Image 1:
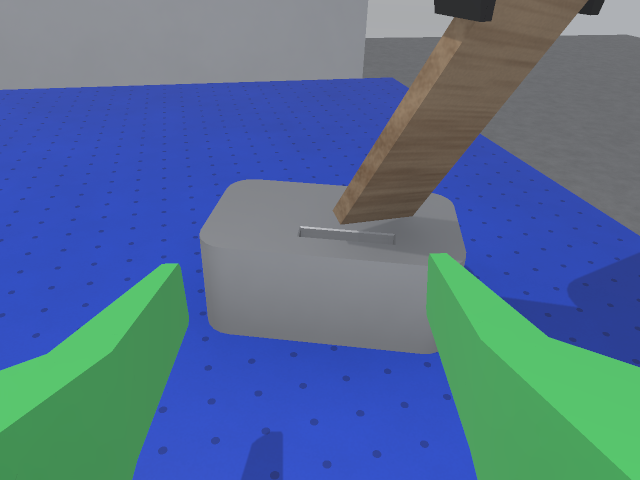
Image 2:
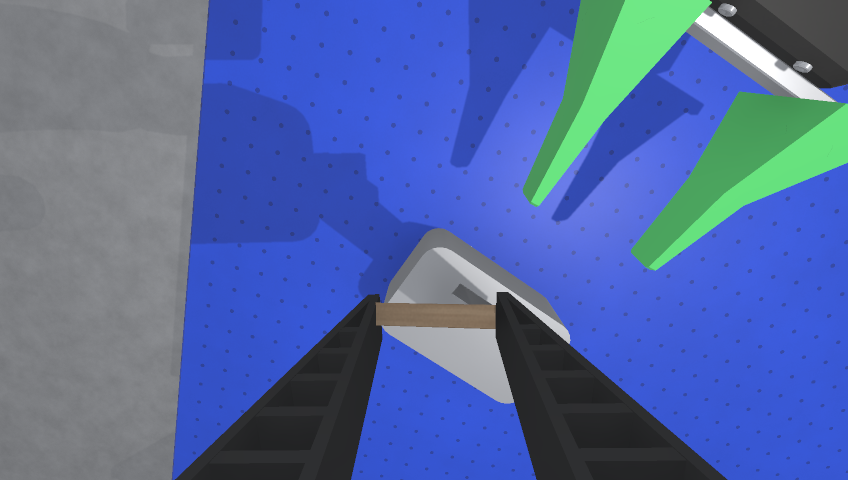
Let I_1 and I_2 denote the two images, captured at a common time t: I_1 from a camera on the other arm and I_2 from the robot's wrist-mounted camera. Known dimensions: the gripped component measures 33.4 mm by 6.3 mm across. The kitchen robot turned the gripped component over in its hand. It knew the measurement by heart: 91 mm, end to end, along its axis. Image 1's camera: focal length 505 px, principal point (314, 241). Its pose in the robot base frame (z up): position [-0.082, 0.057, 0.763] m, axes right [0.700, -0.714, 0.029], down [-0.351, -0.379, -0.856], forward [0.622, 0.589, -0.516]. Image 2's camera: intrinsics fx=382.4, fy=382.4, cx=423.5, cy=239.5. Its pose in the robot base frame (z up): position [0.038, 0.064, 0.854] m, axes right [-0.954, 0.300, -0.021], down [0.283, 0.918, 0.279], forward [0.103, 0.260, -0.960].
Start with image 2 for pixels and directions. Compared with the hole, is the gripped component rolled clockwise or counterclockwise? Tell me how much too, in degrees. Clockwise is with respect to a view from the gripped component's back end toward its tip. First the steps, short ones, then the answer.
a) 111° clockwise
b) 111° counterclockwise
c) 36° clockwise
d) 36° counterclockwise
Across its tip, its midline runs from (463, 316) to (463, 304)
Matched to the hole, that would run from (459, 315) to (467, 305)
So it's rolled about 36° counterclockwise
Answer: d

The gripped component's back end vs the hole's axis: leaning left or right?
Left

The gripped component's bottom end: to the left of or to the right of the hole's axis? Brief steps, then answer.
Tip at (463, 310), hole at (482, 306)
Gap along the axis ≈ 6.8 mm
Pushed straight in, it lands at (462, 304)
Its miss has a component of 19.0 px left
Scale that way ≈ 1.93 px/mm
Offset = 19.0 / 1.93 = 9.8 mm
Answer: Left

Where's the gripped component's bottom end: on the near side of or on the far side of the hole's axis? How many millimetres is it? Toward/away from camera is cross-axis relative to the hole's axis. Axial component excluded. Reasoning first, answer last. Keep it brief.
Image 2: tip at (463, 310), hole at (482, 306)
Image 1: tip at (373, 213), hole at (346, 235)
Let g be the gap along the axis, d the offset away from image 2's camera, and s the offset to the right in image 2
s ≈ -9.8 mm
In image 2 it looks -0.4 mm out along the axis: 0.45 g + 0.89 d + 0.05 s = -0.4
In image 1 it looks 8.3 mm out along the axis: 0.86 g + 0.34 d - 0.37 s = 8.3
Solving: g = 6.7 mm, d = -3.3 mm
Answer: 3.3 mm to the near side

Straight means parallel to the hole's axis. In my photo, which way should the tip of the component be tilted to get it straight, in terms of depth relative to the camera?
Toward the camera

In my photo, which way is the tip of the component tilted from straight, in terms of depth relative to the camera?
Away from the camera
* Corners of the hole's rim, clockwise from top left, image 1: (301, 226), (393, 234), (394, 244), (298, 235)
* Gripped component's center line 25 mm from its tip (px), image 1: (409, 164)
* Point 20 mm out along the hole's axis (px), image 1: (350, 184)
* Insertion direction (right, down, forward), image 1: [-0.03, 0.86, 0.52]
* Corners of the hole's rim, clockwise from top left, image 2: (460, 284), (512, 318), (504, 328), (452, 294)
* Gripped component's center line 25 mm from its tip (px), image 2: (458, 311)
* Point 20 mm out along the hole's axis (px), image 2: (487, 325)
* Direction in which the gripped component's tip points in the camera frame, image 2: [0.19, 0.16, 0.97]
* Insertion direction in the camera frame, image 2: [0.02, -0.28, 0.96]
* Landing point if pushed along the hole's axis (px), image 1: (372, 230)

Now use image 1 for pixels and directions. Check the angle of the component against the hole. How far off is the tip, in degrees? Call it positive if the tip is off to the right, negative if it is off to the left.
-23°

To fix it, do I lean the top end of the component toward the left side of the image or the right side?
Left side
